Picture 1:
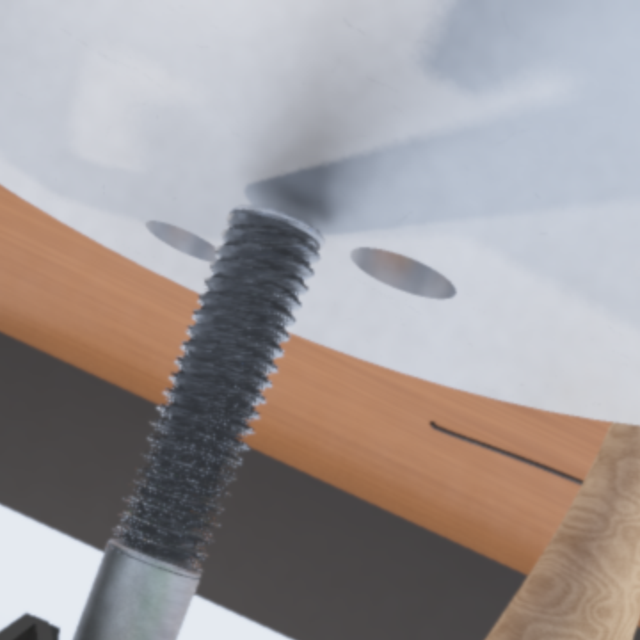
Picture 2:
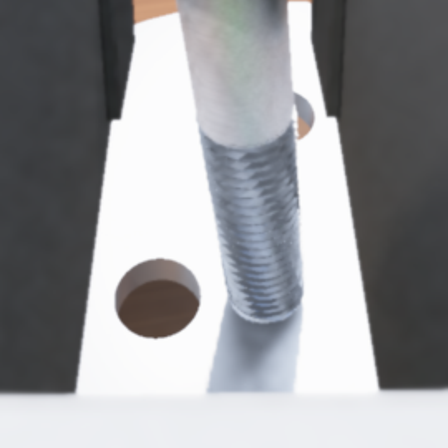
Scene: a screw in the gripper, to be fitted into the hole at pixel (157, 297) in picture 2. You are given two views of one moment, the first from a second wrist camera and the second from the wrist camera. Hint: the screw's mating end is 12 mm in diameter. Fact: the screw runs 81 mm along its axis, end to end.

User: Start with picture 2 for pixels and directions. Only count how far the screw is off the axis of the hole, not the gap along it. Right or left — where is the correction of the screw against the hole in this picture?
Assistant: Left
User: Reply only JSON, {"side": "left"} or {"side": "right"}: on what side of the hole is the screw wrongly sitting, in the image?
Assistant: {"side": "right"}
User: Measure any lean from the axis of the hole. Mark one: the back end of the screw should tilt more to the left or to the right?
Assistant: right
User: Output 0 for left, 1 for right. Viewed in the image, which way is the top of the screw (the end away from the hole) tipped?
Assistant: 0
